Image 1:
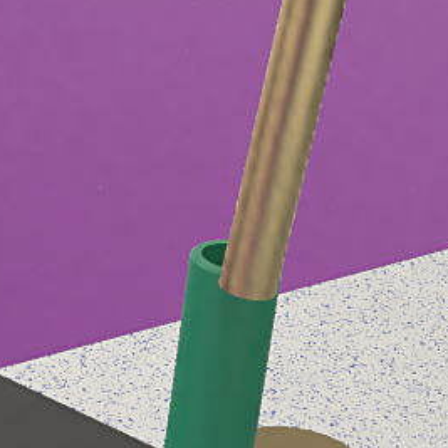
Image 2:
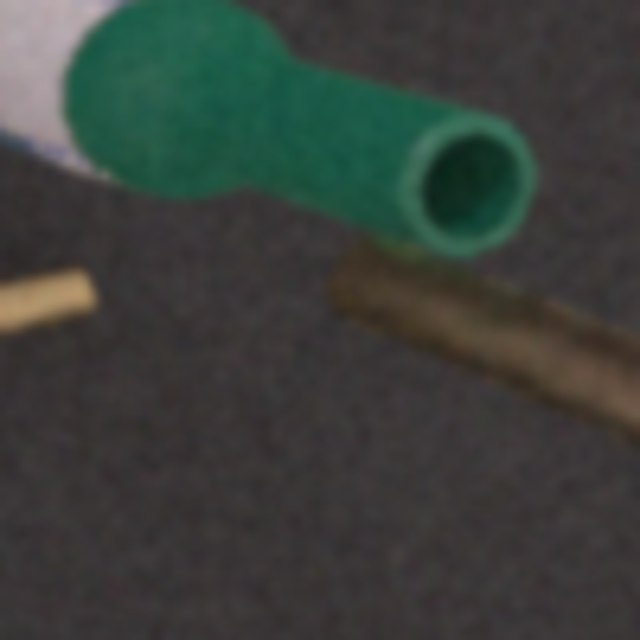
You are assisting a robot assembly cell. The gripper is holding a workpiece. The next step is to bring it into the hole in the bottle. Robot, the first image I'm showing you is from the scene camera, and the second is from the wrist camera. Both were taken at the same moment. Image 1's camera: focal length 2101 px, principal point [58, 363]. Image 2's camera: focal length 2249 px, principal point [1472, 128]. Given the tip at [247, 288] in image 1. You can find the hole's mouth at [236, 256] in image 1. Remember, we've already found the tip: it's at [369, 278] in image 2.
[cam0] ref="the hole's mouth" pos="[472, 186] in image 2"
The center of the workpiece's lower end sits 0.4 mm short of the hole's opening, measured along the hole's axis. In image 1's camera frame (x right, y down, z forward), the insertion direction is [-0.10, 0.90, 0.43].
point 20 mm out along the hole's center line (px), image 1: [260, 95]
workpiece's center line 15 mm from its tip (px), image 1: [275, 165]
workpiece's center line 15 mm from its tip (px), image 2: [498, 332]
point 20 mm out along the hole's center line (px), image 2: [635, 238]
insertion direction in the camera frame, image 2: [-0.83, -0.17, 0.54]
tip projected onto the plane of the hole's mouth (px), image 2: [366, 277]
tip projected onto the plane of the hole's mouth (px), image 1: [246, 291]
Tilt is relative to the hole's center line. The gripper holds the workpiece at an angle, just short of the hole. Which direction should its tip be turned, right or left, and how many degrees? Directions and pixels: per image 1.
Right, 4 degrees
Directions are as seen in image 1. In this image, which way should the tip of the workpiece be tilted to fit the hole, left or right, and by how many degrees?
Right, 4 degrees
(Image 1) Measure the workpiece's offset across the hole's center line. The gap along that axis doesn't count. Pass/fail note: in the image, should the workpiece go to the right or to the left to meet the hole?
To the left
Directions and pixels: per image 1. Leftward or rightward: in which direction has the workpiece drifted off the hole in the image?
Rightward
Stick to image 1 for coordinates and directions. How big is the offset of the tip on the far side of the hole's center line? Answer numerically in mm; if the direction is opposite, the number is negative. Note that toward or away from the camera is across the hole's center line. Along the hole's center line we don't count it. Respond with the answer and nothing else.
-10.1
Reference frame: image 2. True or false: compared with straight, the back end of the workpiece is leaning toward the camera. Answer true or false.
false
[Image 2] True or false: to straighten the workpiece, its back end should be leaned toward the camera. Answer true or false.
true
